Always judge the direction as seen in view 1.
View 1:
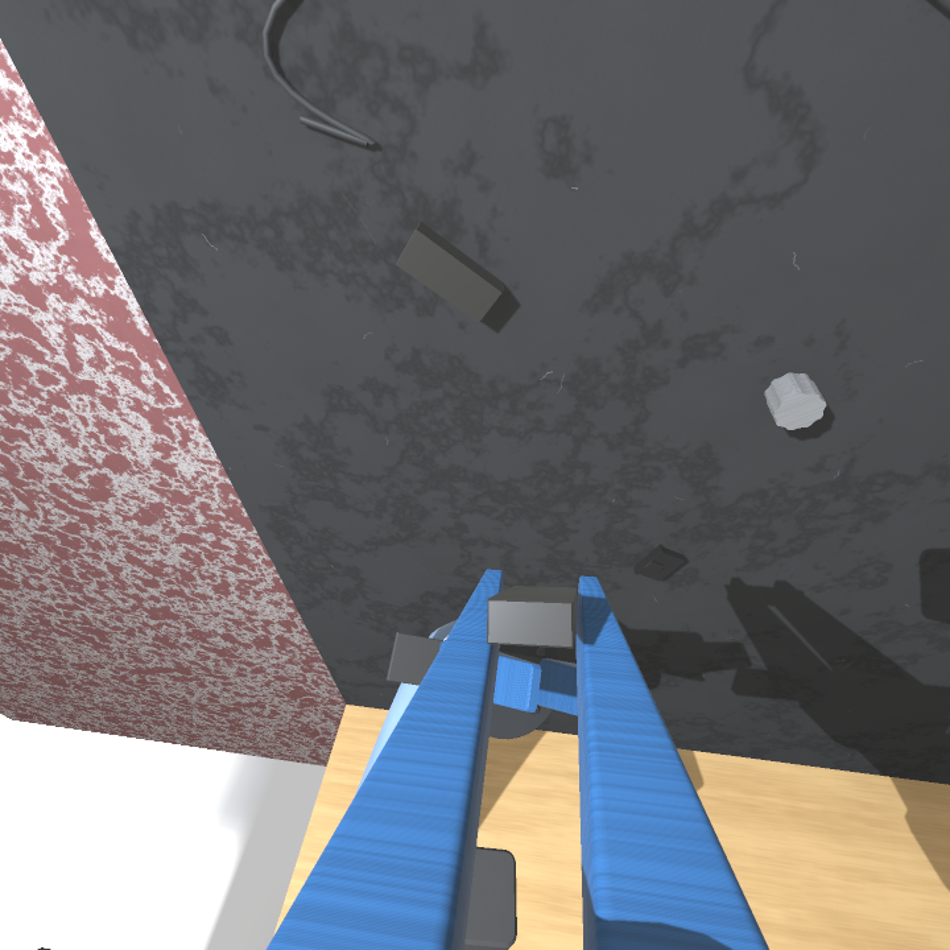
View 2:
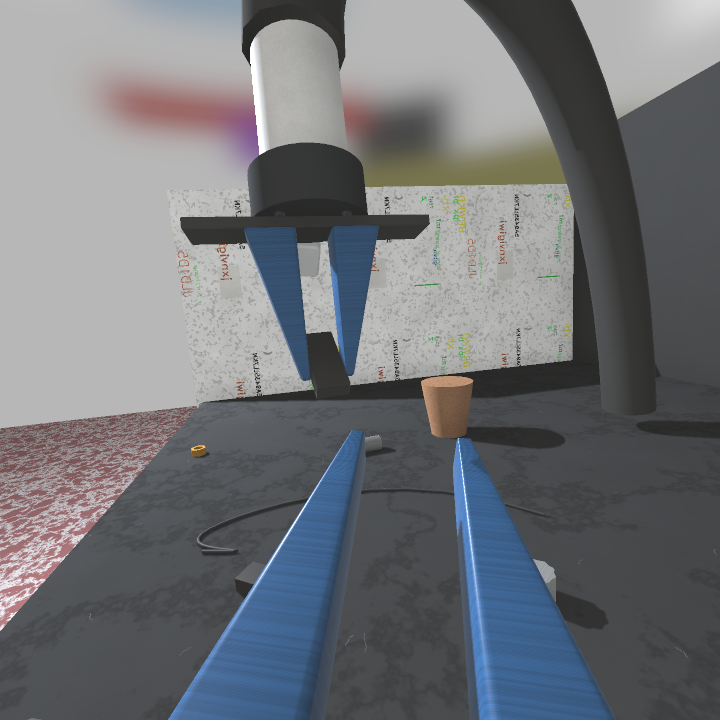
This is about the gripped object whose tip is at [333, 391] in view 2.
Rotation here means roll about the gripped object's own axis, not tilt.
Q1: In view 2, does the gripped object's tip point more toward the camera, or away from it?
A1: Toward
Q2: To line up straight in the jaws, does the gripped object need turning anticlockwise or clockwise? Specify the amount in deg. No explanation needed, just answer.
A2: Clockwise, 3 degrees
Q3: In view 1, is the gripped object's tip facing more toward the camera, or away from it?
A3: Away
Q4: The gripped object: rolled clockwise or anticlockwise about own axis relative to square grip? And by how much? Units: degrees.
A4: Anticlockwise, 3 degrees
